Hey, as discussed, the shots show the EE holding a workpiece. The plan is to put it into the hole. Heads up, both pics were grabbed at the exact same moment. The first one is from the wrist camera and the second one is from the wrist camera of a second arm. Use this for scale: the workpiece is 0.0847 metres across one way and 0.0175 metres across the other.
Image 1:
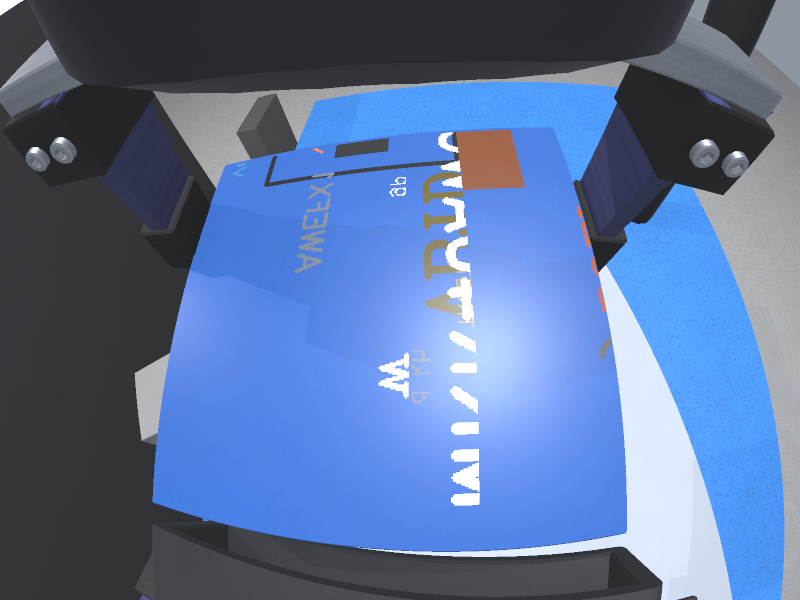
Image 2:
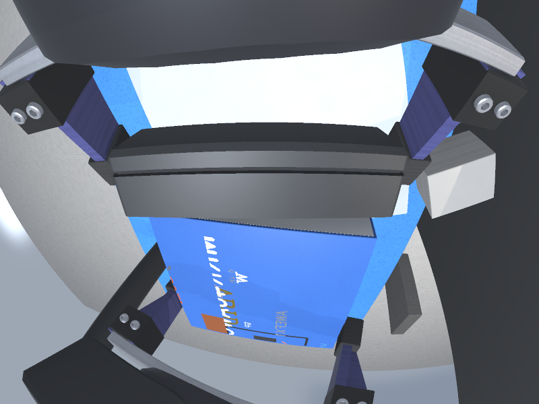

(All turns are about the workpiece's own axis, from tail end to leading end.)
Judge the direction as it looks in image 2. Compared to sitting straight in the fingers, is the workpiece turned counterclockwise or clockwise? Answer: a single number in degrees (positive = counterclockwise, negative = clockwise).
10
